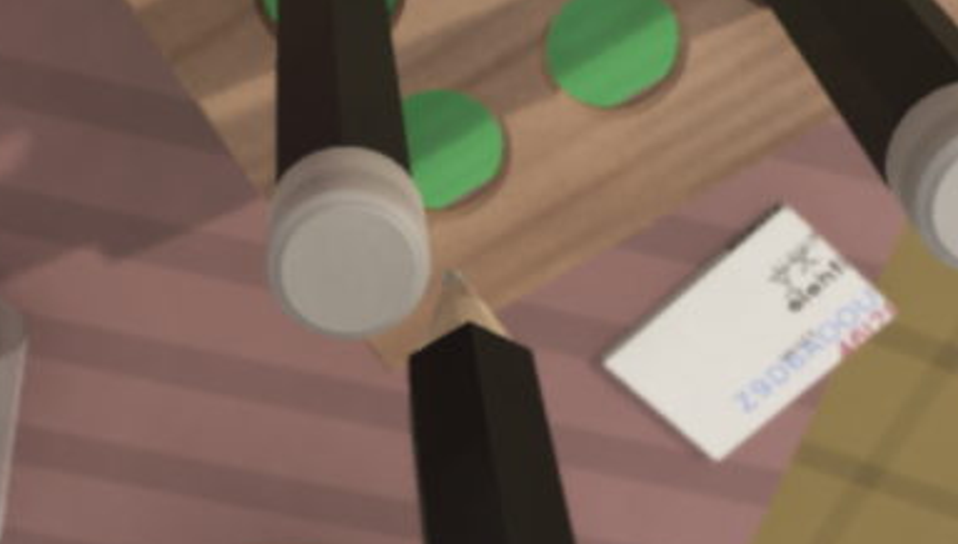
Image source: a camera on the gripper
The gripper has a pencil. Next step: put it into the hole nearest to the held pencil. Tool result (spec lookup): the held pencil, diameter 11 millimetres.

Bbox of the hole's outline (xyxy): [373, 92, 503, 214]
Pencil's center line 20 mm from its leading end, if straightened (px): (470, 382)
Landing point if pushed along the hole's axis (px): (433, 160)
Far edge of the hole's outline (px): (448, 213)
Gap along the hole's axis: 26.2 mm
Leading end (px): (452, 274)

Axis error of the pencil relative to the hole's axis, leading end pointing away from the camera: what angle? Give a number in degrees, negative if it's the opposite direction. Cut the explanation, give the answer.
0
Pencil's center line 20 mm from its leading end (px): (470, 382)

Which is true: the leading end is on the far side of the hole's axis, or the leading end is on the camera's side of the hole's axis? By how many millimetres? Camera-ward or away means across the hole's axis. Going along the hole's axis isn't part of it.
0.5 mm to the far side
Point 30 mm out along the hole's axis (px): (461, 286)
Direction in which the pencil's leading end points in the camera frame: [-0.03, -0.49, 0.87]
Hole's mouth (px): (438, 154)

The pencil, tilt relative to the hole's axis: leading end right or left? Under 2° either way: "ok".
ok
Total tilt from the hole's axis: 0°
